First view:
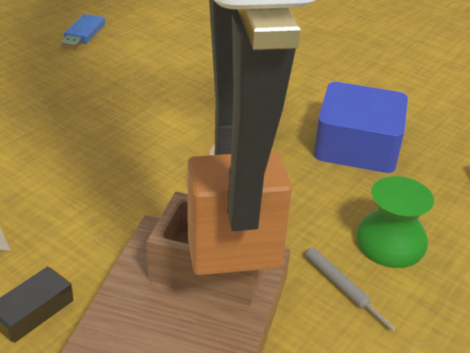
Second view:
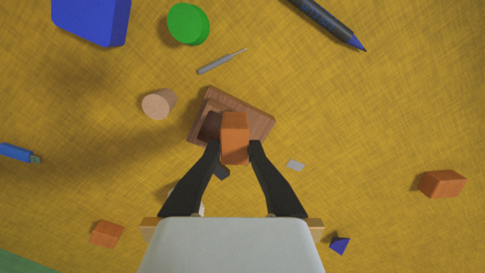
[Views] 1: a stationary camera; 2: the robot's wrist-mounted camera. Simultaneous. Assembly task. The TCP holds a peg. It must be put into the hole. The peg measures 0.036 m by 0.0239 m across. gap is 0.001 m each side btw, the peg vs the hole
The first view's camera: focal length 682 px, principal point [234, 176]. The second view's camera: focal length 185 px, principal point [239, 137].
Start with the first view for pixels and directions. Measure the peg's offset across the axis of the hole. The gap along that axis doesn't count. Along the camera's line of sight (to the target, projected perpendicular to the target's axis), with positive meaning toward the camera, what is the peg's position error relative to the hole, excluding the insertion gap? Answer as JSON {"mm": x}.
{"mm": 22.0}

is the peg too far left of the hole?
no

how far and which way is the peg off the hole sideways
9.8 mm right

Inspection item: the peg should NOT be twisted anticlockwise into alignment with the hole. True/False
True

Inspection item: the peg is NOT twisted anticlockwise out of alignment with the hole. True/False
False

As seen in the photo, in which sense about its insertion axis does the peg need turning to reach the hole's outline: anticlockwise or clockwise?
clockwise
